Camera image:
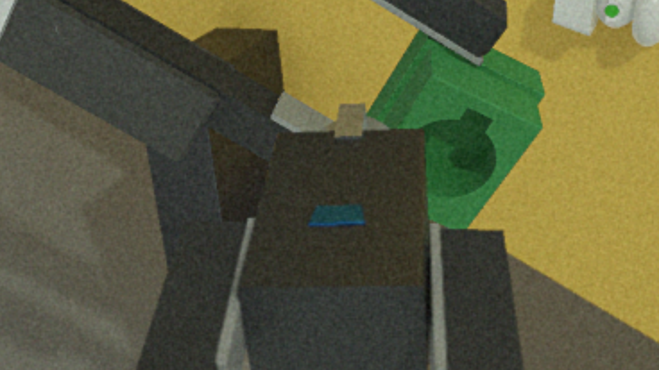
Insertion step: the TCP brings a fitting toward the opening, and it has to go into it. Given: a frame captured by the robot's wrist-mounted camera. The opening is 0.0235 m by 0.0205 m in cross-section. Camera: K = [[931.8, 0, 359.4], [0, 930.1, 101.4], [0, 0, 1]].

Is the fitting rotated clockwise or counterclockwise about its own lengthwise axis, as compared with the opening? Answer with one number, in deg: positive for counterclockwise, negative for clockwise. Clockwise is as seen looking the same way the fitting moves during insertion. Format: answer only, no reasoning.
32

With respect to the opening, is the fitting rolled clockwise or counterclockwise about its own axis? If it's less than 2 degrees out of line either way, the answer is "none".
counterclockwise

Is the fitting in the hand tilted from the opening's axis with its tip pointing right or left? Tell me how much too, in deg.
1 degree right

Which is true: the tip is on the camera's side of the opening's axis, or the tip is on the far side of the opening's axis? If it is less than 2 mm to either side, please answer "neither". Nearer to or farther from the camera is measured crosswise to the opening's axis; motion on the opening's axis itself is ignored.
camera's side

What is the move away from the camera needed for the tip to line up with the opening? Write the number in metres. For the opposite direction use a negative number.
0.0103

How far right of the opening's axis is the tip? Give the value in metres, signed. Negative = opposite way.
-0.0187

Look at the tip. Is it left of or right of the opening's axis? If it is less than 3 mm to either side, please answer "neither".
left
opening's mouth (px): [448, 159]
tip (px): [358, 148]
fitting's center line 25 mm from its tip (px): [349, 226]
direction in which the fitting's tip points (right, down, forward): [0.06, -0.51, 0.86]
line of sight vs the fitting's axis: 34 degrees
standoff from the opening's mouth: 0.0113 m
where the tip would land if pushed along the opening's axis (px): [360, 119]
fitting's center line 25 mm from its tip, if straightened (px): [352, 227]
